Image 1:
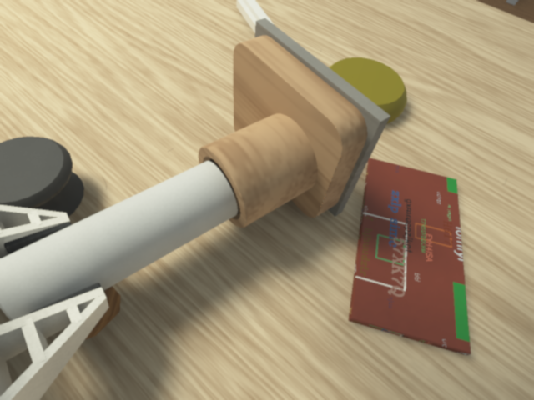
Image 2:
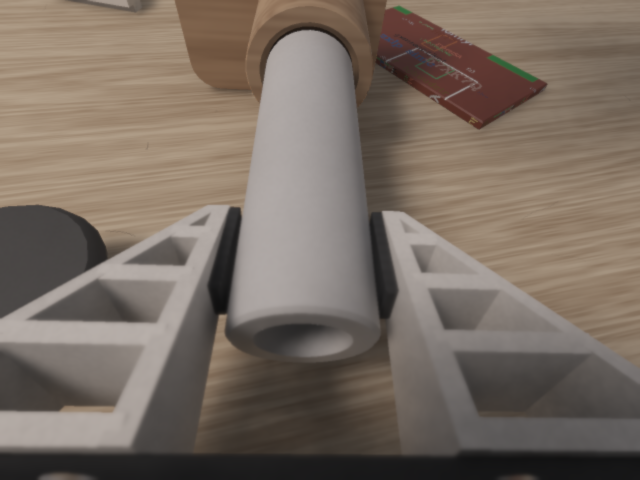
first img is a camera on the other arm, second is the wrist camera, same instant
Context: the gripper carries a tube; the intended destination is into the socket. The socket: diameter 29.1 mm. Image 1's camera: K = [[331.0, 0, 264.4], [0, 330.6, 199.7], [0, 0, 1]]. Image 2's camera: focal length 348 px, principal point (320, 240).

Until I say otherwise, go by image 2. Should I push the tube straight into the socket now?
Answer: Yes. It's lined up and straight, so push it straight in.
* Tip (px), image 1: (220, 188)
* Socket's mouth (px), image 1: (220, 188)
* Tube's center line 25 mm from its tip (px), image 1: (172, 214)
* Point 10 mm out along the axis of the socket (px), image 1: (202, 198)
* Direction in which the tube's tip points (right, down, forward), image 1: [0.80, -0.46, 0.38]
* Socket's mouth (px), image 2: (309, 75)
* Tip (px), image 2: (309, 76)
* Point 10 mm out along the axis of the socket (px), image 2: (309, 93)
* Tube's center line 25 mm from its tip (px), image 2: (308, 123)
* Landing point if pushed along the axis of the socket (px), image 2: (309, 75)
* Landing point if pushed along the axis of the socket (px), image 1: (220, 188)
